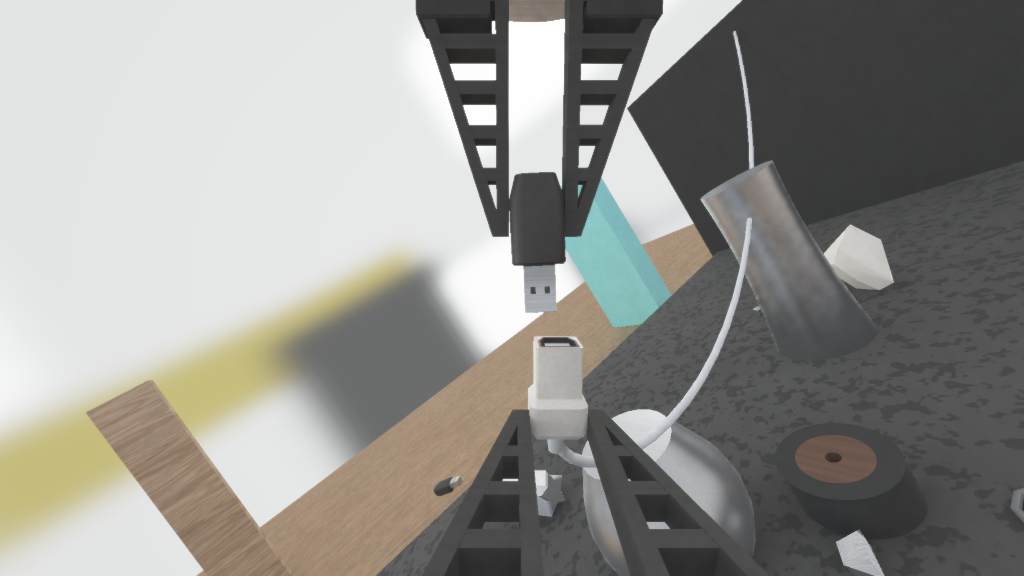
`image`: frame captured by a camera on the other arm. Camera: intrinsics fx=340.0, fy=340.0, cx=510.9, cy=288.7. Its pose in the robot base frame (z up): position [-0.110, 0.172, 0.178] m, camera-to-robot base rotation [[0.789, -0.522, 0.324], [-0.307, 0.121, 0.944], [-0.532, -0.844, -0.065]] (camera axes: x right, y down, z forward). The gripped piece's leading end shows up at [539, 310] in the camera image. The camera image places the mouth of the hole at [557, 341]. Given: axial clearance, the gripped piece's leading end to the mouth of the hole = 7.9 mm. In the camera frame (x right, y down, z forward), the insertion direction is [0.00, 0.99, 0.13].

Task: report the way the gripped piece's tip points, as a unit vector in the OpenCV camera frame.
[0.05, 0.99, 0.10]

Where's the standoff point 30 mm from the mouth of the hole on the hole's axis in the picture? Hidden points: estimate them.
[559, 224]

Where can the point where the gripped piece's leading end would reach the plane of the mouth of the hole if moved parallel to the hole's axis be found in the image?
[539, 339]

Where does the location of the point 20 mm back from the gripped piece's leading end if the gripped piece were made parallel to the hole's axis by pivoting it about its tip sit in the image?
[540, 233]

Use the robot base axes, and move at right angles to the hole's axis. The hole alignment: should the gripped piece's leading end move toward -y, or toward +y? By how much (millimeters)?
3.1 mm -y

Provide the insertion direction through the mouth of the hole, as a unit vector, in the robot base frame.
[-0.48, 0.24, -0.85]

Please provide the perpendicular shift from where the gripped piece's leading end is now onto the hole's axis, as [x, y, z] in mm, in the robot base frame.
[2.8, -3.1, -2.4]

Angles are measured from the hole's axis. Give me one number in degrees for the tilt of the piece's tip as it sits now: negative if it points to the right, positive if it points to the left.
-3°

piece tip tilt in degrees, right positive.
3

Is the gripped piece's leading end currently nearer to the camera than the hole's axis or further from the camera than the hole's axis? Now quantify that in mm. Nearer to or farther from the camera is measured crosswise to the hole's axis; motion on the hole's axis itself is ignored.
1.4 mm further

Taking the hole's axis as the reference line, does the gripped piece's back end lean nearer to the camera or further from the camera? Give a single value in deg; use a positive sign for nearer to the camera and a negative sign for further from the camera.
-2
